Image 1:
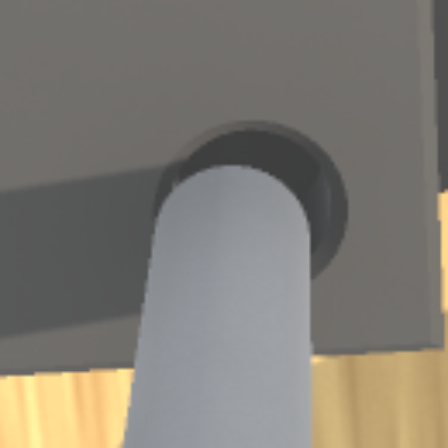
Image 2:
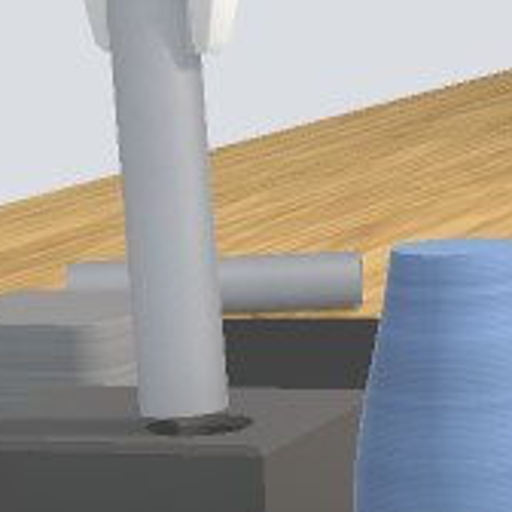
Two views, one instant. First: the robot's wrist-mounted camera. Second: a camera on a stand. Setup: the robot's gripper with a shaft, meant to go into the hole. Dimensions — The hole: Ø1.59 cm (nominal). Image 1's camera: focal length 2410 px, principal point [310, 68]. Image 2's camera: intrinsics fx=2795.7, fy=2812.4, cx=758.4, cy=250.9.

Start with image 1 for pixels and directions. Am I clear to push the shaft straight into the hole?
No. Move the shaft 1.9 mm right and 1.5 mm to the near side. Then guide it straight in.
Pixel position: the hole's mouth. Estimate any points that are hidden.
[251, 211]
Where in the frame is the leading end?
[232, 238]
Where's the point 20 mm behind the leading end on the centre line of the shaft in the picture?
[226, 322]
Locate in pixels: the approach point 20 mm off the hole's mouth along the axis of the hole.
[254, 293]
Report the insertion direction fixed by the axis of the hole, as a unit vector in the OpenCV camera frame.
[-0.04, -0.31, 0.95]
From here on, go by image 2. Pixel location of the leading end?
[184, 409]
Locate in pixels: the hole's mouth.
[199, 425]
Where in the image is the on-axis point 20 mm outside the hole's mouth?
[193, 309]
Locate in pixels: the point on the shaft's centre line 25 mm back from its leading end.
[172, 264]
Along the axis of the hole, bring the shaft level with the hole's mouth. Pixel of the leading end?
[185, 426]
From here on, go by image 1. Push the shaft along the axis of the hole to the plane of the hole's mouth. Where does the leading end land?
[231, 226]
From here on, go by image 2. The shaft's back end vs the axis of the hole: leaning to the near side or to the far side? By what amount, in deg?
1° to the far side
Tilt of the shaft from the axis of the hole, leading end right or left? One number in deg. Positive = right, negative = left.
1
